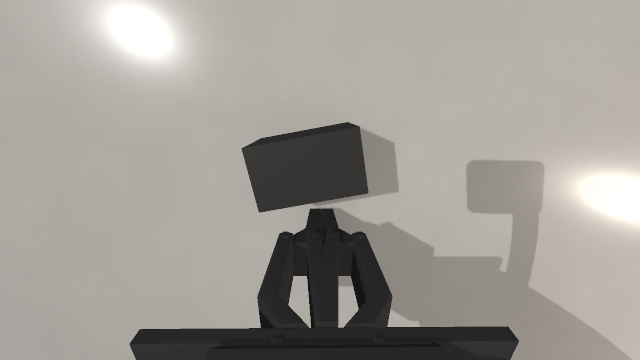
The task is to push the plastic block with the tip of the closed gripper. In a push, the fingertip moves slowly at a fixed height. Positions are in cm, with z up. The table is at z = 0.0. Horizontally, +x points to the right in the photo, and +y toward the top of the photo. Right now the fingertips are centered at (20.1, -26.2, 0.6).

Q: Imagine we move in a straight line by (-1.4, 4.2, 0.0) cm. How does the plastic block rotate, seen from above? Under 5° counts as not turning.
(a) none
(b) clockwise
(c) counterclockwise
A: b

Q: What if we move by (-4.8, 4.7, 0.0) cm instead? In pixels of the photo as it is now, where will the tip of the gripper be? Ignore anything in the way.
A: (245, 155)
